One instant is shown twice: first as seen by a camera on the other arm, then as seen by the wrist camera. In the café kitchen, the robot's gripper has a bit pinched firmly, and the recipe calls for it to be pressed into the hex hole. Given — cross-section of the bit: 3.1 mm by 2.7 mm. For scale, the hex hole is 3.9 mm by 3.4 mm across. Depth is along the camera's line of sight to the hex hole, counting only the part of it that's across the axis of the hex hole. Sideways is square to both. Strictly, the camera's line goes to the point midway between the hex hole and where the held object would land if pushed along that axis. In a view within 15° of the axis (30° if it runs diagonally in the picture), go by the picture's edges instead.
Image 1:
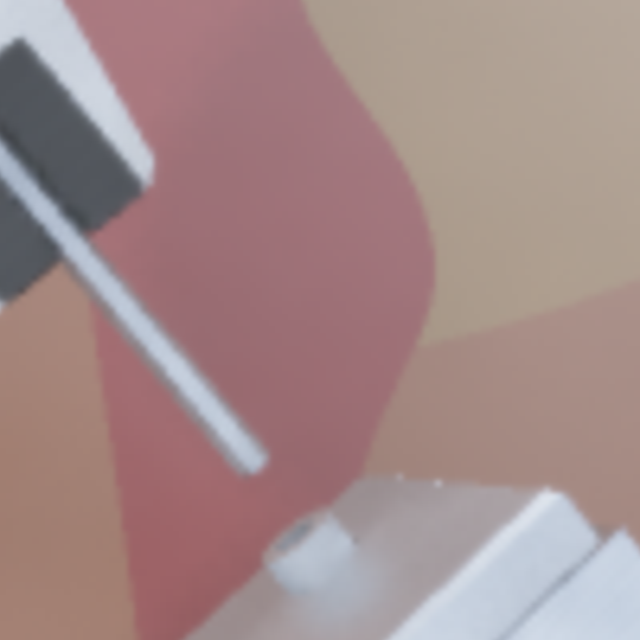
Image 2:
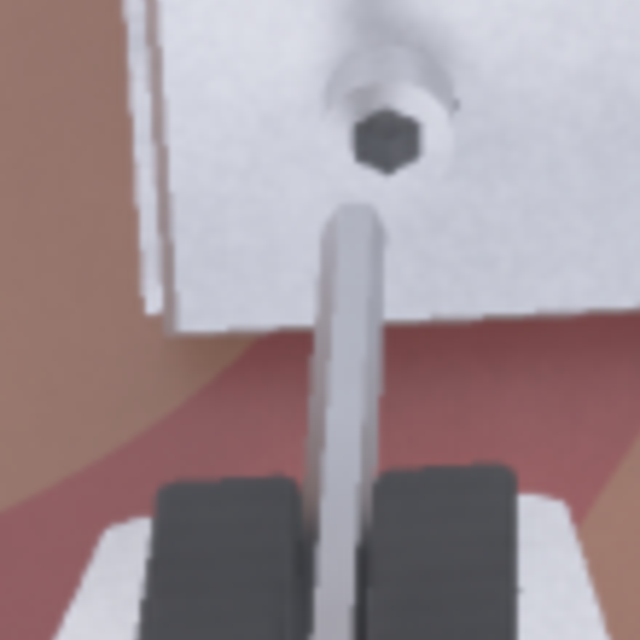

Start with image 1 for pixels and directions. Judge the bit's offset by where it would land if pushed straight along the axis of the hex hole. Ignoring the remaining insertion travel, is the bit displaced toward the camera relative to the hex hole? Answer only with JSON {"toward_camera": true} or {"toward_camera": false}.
{"toward_camera": false}
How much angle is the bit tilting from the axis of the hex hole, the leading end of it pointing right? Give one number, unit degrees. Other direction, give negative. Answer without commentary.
0
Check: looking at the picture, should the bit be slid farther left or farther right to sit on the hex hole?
Farther left
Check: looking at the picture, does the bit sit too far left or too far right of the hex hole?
Too far right
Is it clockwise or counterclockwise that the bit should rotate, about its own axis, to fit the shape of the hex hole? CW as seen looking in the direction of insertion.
clockwise
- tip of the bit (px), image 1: [256, 467]
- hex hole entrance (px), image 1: [295, 536]
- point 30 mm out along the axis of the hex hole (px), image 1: [56, 253]
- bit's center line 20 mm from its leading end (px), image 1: [98, 278]
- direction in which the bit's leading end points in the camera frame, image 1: [0.55, 0.75, 0.38]
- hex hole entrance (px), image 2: [387, 141]
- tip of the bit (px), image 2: [354, 226]
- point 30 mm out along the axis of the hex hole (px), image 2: [372, 501]
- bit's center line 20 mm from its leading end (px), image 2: [340, 470]
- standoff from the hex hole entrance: 6 mm
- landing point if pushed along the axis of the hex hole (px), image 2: [357, 160]
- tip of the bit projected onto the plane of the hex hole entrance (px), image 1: [303, 523]
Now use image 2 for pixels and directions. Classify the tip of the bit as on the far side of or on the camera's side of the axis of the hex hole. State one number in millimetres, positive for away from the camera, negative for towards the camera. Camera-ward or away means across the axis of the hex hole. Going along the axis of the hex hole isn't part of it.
1
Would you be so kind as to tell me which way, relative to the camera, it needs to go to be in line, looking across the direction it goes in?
Toward the camera
